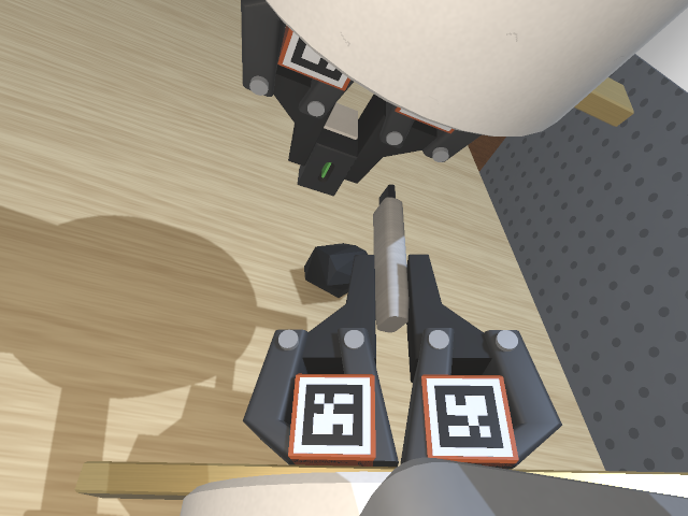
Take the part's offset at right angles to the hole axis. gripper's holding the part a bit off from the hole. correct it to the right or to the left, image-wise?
to the left
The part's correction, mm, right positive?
-19.4 mm
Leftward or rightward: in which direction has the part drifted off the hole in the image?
Rightward
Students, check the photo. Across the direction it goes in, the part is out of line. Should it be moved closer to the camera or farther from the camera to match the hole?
Closer
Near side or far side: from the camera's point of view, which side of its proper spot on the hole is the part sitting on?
Far side
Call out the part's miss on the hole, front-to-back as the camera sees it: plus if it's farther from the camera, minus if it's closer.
+8.0 mm
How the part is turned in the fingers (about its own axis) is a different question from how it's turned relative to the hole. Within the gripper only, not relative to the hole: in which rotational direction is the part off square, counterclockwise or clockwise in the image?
Clockwise
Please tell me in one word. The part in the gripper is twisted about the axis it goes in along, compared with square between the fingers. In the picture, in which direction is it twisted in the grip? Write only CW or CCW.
CW
